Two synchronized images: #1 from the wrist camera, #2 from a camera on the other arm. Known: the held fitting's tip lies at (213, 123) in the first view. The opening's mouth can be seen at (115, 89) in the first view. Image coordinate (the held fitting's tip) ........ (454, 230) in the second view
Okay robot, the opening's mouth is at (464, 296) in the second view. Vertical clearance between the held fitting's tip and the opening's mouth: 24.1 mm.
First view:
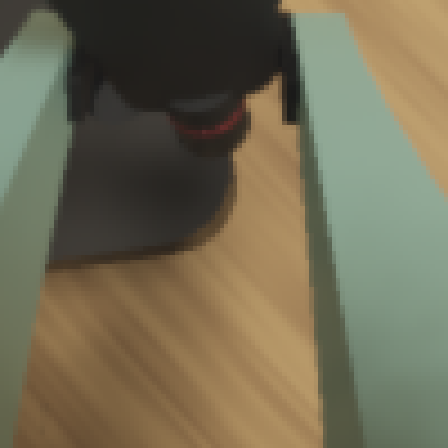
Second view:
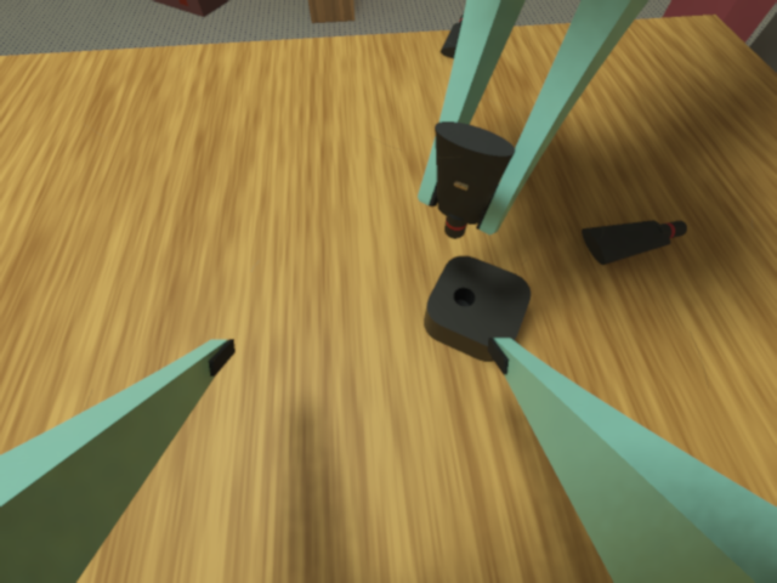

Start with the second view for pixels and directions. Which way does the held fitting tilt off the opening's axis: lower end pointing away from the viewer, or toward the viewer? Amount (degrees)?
10 deg away
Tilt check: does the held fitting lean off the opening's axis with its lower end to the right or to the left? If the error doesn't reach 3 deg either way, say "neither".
neither
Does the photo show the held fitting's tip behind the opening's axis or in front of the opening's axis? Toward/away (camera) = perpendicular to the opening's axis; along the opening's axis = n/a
behind
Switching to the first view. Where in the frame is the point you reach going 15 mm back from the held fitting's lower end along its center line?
(193, 67)
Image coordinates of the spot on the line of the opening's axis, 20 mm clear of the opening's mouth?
(88, 51)
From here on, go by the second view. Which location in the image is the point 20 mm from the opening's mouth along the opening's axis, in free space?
(473, 270)
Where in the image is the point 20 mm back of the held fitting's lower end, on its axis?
(461, 199)
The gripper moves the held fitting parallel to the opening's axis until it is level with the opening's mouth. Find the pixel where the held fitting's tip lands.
(446, 265)
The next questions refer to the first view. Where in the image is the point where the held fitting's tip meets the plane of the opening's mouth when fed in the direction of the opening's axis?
(226, 158)
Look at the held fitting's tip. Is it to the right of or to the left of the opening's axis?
right
